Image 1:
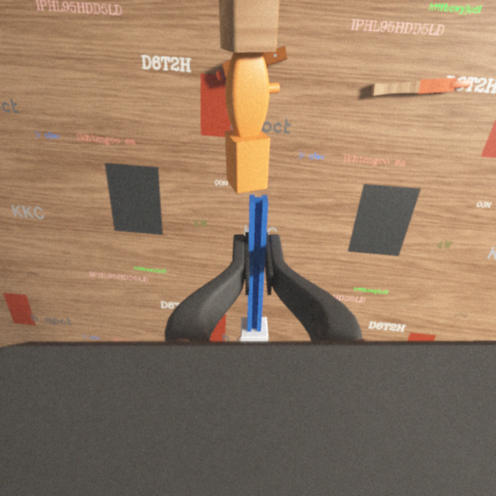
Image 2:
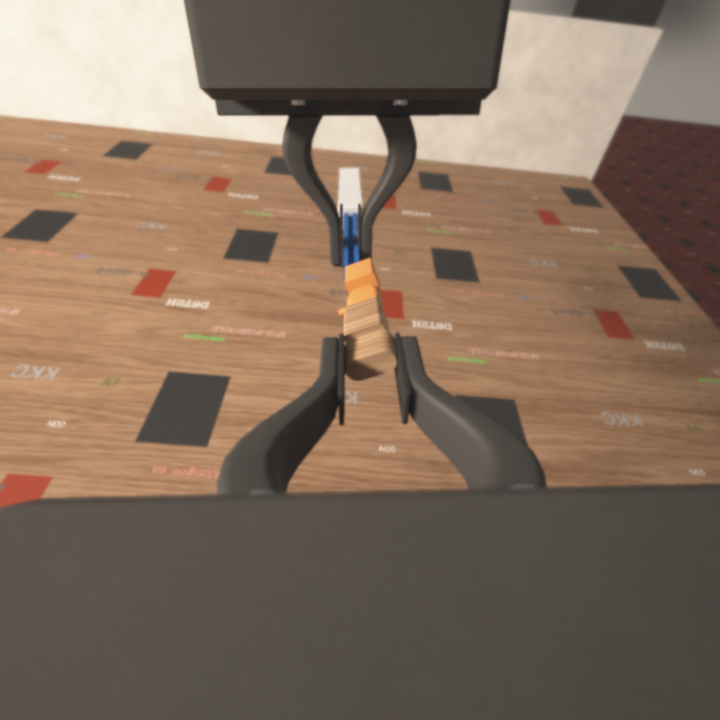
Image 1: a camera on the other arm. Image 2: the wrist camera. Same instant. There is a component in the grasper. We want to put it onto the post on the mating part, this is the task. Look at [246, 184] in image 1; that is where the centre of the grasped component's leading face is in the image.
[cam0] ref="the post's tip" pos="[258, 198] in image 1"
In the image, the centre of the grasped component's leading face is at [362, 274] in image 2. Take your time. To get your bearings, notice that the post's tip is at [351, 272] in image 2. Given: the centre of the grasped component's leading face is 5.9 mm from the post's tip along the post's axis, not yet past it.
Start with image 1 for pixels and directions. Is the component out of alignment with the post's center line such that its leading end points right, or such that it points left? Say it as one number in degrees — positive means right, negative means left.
-0.1

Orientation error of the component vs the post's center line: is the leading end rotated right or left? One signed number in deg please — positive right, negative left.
-0.1

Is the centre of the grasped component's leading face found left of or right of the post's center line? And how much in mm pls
4 mm left

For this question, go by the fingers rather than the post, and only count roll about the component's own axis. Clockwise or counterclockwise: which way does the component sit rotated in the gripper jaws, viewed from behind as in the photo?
Counterclockwise

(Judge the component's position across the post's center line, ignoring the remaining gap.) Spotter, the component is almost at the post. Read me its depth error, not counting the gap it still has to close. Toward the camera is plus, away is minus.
+2 mm

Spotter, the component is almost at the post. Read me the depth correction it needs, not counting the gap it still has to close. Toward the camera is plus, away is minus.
-2 mm

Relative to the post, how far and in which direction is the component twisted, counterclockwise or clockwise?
It's twisted 19.7° counterclockwise.

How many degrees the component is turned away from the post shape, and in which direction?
19.7° counterclockwise

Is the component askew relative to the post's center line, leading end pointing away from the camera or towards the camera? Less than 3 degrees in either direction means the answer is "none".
away

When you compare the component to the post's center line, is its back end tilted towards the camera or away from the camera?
towards

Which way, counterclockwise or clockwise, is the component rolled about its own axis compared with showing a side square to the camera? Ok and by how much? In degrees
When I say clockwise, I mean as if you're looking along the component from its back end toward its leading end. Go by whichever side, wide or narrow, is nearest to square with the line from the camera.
20.3 degrees counterclockwise
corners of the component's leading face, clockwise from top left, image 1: [226, 179], [255, 175], [267, 189], [236, 194]
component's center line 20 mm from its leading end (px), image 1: [247, 121]
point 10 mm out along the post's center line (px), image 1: [259, 170]
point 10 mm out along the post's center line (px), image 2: [351, 283]
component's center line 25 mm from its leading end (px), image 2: [364, 300]
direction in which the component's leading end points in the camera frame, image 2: [-0.03, -0.53, 0.84]
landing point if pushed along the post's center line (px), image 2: [362, 268]
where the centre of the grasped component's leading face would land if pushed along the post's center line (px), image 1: [246, 200]
